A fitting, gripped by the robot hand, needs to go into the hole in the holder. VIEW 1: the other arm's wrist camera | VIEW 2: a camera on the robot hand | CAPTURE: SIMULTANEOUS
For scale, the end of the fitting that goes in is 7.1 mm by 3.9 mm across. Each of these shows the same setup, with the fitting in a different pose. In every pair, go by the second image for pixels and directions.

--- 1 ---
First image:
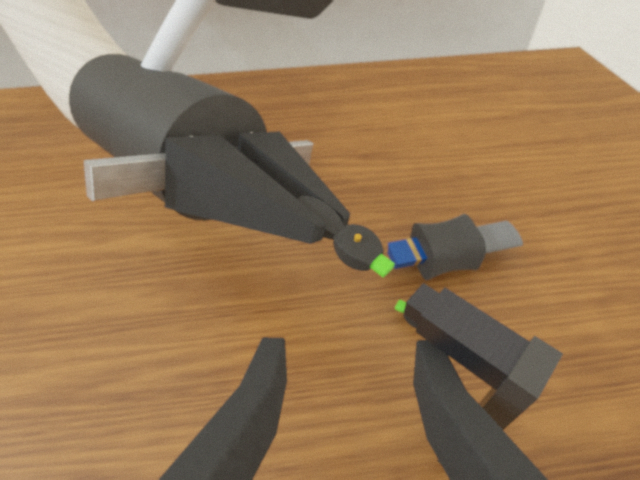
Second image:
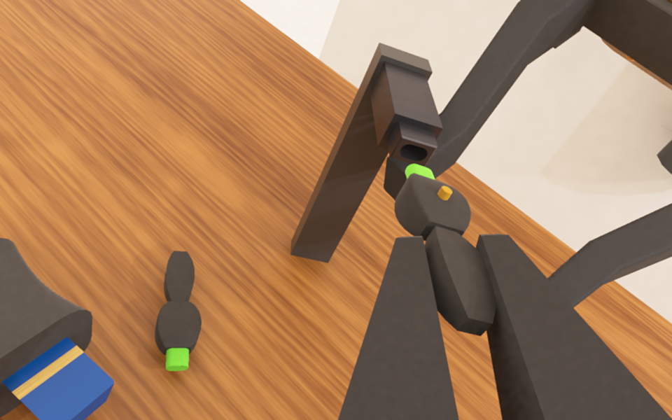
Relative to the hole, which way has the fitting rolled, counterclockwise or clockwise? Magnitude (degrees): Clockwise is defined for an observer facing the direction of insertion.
Clockwise, 3°

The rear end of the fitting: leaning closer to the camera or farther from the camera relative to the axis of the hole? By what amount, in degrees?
Closer, 5°

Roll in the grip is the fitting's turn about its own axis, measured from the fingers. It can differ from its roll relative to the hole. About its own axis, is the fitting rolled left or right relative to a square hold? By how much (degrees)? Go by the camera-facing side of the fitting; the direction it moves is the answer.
Right, 26°

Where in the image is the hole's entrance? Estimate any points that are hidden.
(413, 152)

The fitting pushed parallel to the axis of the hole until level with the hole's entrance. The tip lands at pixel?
(411, 142)

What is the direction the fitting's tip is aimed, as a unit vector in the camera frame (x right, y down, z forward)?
[-0.06, -0.61, 0.79]

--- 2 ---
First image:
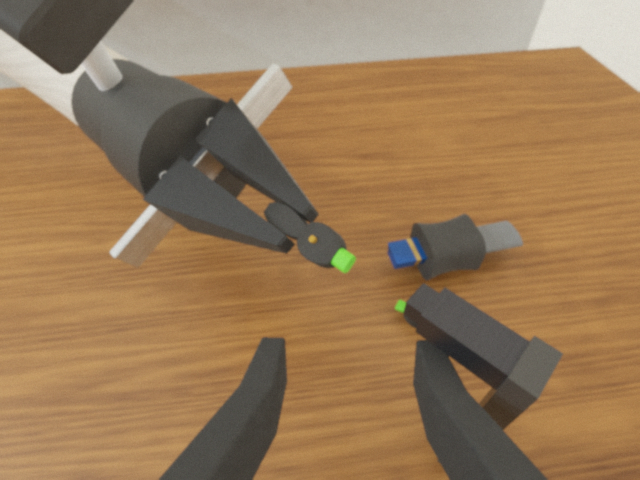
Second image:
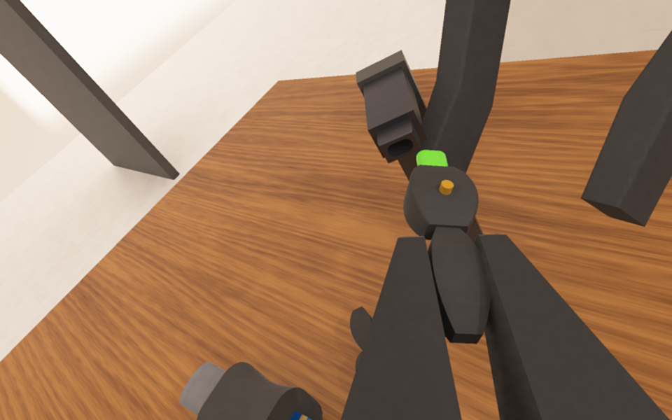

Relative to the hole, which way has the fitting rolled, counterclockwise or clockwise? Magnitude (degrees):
Clockwise, 32°

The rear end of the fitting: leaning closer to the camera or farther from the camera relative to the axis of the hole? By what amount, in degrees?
Farther, 7°

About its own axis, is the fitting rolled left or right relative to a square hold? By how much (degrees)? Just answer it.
Right, 8°

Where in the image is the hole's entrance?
(400, 147)

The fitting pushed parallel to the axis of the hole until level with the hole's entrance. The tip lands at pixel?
(418, 111)

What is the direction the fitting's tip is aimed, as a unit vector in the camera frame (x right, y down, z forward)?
[0.00, -0.74, 0.67]

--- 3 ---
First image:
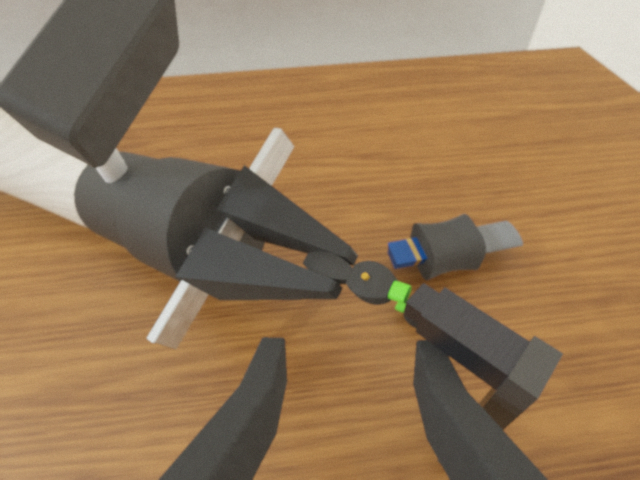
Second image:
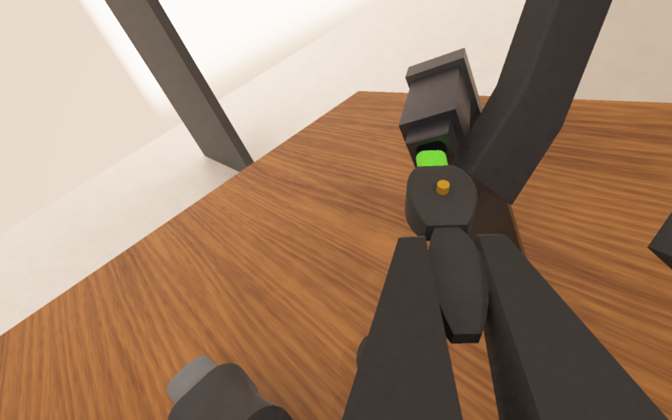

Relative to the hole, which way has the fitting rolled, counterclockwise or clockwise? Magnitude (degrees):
Clockwise, 23°

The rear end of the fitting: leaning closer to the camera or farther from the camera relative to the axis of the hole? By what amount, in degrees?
Farther, 10°

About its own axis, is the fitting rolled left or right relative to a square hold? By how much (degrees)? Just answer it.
0°

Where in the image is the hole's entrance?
(431, 150)

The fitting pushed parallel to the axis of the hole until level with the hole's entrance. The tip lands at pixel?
(431, 151)

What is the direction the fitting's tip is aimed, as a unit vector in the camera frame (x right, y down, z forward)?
[0.00, -0.74, 0.67]
